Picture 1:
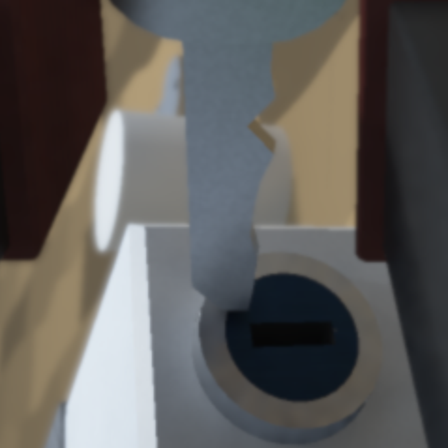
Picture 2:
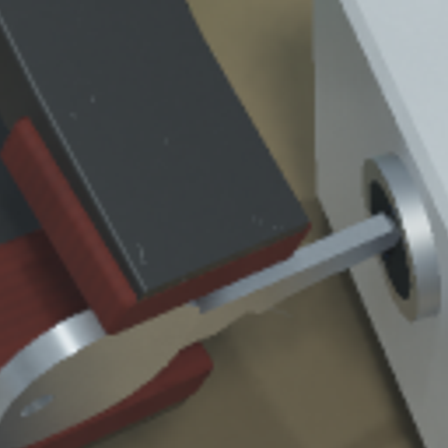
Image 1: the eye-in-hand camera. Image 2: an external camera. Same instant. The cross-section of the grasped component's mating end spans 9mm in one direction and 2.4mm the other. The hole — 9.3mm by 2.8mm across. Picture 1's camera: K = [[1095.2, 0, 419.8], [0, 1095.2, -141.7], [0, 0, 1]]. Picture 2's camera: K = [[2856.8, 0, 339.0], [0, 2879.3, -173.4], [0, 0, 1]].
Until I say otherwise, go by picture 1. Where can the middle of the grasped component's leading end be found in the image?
(236, 302)
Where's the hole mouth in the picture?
(292, 334)
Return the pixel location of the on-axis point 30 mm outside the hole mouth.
(385, 150)
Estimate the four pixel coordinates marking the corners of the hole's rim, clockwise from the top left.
(249, 323), (331, 321), (336, 345), (252, 347)
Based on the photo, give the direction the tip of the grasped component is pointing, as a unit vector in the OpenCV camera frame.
[-0.03, 0.95, 0.32]
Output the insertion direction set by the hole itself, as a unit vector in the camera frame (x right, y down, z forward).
[-0.35, 0.79, 0.50]
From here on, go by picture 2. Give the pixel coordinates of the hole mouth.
(389, 240)
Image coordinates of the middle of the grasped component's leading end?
(392, 232)
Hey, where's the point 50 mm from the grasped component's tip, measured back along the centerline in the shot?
(46, 384)
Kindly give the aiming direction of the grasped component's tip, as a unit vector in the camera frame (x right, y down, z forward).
[0.77, -0.25, 0.59]
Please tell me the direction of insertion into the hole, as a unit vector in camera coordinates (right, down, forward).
[0.94, -0.23, 0.23]
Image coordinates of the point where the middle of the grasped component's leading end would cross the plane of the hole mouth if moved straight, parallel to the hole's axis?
(399, 230)
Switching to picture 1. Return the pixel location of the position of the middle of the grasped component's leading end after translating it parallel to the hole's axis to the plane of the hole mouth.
(234, 306)
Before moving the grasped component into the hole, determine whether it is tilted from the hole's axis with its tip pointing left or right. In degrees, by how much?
right, 21°
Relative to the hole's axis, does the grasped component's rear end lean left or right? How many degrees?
left, 21°
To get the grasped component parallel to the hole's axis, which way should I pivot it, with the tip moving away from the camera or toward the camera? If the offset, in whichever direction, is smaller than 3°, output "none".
away
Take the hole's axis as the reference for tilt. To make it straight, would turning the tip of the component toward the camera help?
No
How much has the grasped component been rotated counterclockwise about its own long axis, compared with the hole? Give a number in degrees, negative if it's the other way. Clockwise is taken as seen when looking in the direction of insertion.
-15
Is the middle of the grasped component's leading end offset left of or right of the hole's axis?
left
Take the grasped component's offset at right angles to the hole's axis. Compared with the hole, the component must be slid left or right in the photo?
Right
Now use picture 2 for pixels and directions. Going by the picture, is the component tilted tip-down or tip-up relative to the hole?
tip-up
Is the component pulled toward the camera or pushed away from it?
pulled
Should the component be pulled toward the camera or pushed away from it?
pushed
